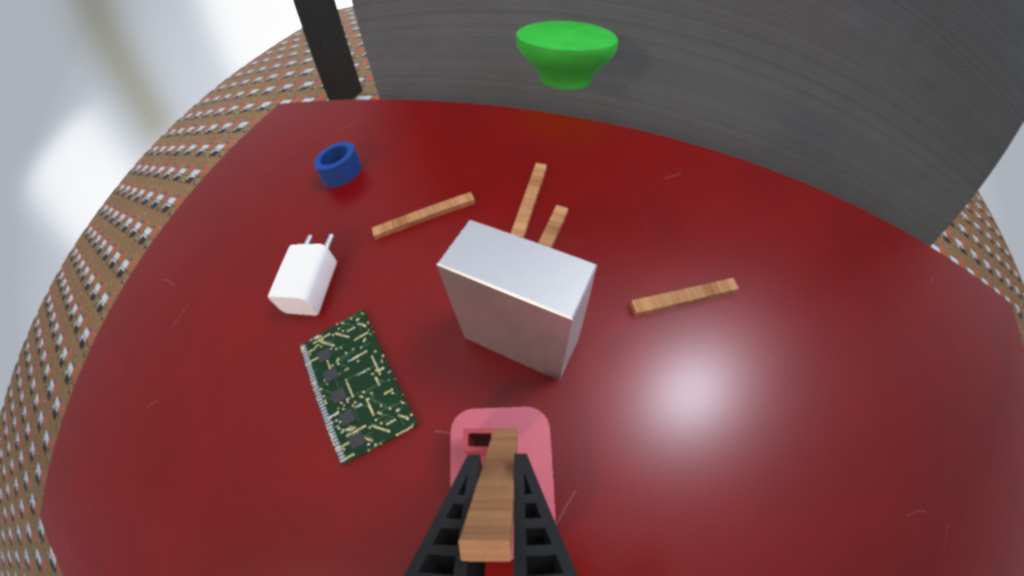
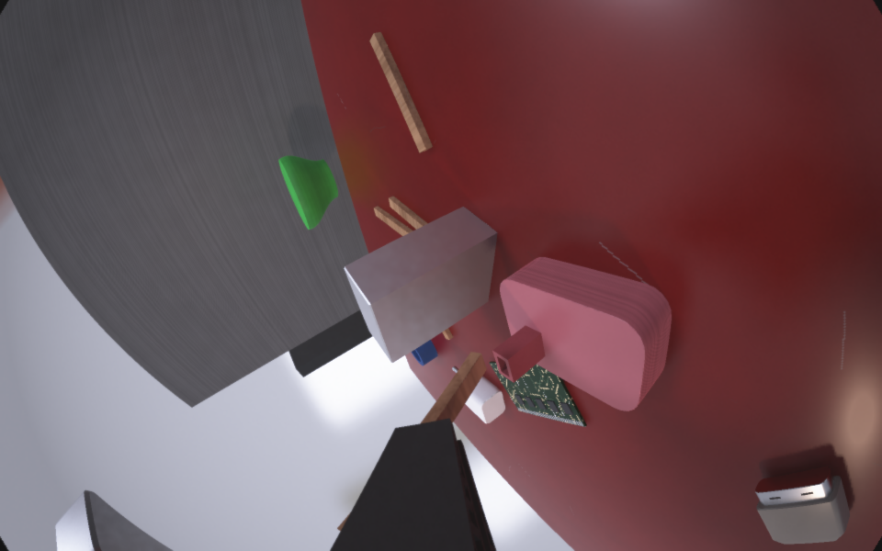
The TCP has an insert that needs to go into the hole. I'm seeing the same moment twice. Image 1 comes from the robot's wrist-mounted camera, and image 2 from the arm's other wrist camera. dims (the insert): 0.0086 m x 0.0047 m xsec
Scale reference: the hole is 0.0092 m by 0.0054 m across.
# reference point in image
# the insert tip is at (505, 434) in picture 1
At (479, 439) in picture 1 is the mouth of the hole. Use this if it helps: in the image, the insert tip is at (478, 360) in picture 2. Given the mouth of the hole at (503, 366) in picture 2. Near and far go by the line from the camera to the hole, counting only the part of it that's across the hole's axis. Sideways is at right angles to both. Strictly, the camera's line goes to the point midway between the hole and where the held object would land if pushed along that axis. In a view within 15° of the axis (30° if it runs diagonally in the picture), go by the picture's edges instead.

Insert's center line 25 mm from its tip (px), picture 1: (501, 457)
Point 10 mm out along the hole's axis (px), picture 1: (476, 435)
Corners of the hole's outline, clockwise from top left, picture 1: (468, 433), (491, 432), (491, 446), (468, 446)
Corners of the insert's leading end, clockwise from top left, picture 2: (470, 351), (481, 353), (487, 369), (476, 367)
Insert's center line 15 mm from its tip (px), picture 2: (459, 390)
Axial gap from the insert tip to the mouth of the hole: 9.1 mm
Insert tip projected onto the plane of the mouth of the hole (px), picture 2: (497, 347)
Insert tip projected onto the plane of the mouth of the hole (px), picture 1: (507, 438)
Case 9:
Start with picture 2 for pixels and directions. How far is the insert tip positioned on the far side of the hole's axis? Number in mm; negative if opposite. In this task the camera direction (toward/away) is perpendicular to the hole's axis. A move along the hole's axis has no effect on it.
-7.4
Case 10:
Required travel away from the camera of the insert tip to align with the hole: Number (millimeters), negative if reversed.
7.4
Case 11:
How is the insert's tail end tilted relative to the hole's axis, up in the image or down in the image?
Down
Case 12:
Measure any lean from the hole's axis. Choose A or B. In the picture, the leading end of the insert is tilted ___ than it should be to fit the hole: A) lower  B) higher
B
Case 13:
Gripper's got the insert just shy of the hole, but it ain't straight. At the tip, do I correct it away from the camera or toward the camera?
Toward
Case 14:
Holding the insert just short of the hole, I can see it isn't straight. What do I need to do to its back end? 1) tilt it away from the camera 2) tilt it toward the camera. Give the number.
1
